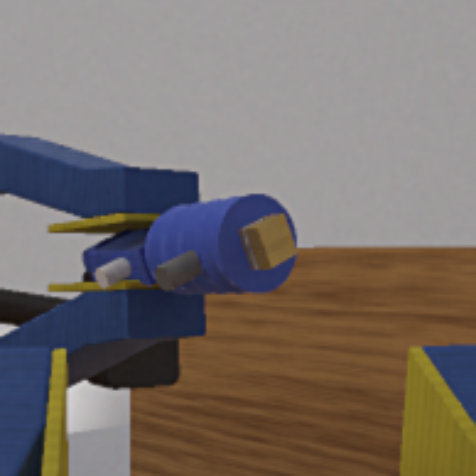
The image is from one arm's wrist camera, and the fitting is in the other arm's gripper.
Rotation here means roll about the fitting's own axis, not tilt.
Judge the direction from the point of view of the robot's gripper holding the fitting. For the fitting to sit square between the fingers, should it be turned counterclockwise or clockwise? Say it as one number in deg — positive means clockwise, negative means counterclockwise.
-21
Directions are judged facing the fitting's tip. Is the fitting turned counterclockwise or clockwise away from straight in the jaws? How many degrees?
counterclockwise, 21°
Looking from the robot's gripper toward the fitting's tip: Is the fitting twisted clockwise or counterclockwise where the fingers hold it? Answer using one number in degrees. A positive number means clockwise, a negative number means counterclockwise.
+21
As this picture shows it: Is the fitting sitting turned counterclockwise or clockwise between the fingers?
counterclockwise
